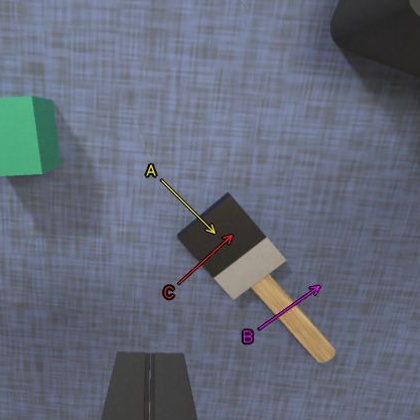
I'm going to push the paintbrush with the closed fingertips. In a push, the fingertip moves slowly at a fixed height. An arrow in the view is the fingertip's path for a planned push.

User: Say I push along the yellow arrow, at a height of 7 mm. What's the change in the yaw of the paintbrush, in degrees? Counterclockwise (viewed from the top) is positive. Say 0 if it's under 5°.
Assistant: 0
